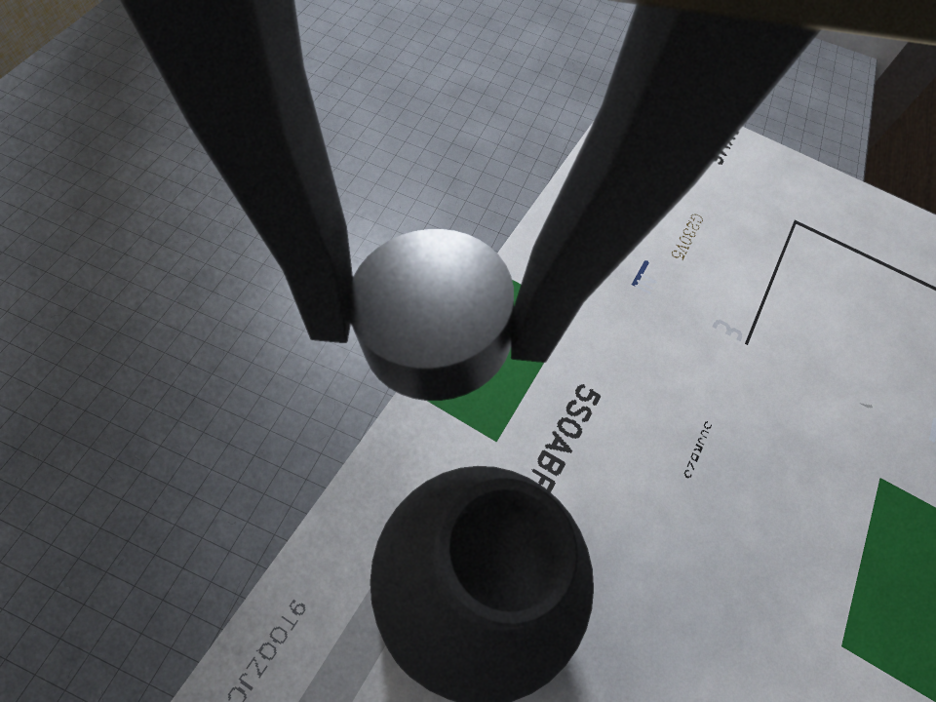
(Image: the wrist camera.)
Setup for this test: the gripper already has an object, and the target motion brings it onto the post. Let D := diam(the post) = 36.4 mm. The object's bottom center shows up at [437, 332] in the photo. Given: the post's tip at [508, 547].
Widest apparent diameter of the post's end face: 144 px
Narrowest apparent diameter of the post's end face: 134 px
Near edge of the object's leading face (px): [413, 398]
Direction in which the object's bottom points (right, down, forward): [0.05, 0.48, 0.87]
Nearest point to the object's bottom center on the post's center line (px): [517, 537]
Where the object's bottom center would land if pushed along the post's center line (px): [434, 356]

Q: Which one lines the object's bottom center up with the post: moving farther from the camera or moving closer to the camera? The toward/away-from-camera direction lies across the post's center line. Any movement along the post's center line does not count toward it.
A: Closer

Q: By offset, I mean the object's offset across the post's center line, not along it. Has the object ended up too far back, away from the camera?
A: Yes

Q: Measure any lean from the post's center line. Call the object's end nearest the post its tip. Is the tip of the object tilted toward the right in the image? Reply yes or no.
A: yes

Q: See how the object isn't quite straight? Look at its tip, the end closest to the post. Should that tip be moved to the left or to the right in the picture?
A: Left
